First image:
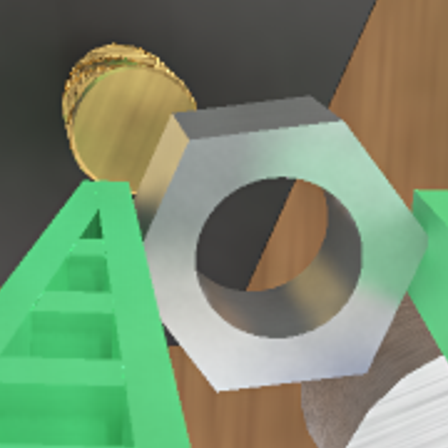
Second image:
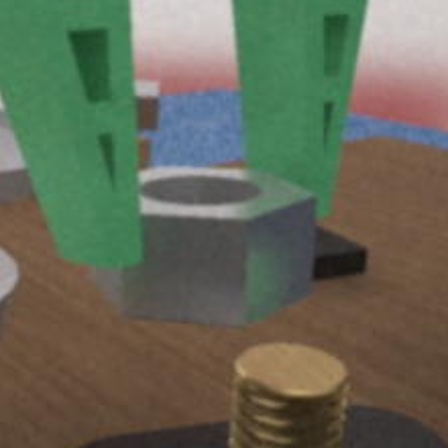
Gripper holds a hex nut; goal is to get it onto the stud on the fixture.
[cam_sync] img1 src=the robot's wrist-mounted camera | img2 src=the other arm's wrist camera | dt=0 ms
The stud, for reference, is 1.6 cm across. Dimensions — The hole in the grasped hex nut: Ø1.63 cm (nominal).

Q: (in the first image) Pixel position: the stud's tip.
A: [135, 130]
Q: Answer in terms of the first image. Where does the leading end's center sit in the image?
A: [252, 219]
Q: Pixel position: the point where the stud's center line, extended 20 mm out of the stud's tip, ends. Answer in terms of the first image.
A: [152, 162]
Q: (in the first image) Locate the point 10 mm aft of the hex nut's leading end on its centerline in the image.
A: [271, 247]
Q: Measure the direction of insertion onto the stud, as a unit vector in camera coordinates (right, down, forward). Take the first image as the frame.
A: [0.01, -0.11, 0.99]
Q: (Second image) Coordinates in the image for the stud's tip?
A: [291, 365]
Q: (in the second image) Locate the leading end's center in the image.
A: [197, 288]
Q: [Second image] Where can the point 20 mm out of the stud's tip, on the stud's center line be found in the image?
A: [305, 230]
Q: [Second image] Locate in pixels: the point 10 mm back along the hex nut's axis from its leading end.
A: [198, 216]
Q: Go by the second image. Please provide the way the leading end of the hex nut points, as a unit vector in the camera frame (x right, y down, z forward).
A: [0.02, 0.95, 0.30]
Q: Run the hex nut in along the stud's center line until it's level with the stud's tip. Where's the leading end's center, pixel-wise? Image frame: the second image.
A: [192, 367]
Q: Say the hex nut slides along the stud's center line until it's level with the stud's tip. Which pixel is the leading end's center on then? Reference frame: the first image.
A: [233, 195]
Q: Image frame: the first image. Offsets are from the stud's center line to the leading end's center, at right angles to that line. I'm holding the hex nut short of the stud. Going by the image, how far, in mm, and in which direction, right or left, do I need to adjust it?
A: 11.7 mm, left
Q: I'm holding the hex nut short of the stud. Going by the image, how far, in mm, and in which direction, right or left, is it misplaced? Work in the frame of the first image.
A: 11.7 mm, right
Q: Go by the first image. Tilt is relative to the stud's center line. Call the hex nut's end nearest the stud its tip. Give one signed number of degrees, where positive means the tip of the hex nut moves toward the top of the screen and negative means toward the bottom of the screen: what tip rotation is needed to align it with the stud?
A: -2.6
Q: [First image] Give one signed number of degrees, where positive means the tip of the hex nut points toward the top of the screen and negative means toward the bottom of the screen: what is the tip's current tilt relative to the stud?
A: 2.6
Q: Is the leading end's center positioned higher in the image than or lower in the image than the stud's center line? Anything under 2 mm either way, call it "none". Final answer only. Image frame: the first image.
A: Lower
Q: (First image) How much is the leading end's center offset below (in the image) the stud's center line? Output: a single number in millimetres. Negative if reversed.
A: +7.7
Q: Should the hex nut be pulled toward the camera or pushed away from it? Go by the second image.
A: pushed
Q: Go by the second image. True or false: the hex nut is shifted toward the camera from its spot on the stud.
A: True
